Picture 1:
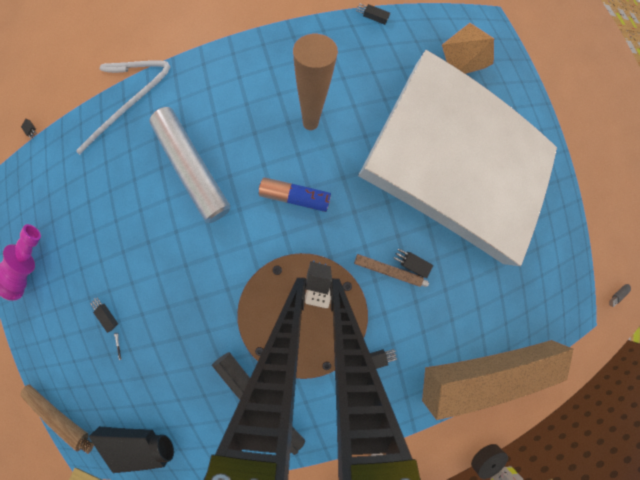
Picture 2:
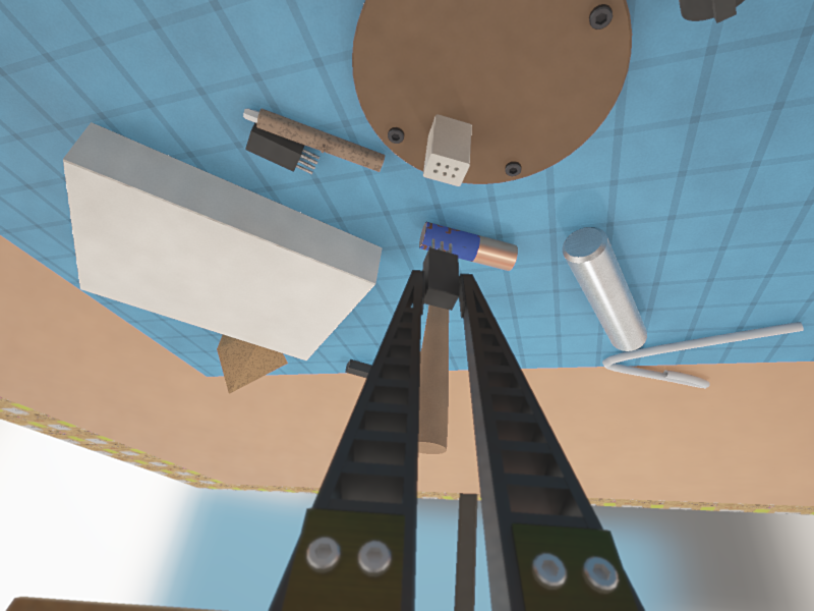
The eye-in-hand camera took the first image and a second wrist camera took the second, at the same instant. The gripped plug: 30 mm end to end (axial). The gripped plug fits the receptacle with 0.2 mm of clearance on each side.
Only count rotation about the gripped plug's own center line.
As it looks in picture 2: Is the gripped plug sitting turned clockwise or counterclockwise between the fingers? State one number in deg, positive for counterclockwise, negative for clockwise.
-13
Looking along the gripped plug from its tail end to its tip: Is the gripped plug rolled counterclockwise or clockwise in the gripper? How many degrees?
13° clockwise
